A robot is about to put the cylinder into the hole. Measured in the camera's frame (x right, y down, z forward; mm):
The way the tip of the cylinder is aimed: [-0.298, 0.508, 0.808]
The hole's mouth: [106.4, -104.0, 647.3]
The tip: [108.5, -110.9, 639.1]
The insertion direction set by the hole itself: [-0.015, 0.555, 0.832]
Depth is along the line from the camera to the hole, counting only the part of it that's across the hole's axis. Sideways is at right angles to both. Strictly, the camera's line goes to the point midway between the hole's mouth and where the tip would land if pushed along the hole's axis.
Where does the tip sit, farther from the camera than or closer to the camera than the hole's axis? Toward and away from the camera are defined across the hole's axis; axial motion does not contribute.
farther
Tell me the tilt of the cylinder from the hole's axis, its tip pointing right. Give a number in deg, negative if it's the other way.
-16
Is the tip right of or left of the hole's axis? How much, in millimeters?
1.6 mm right
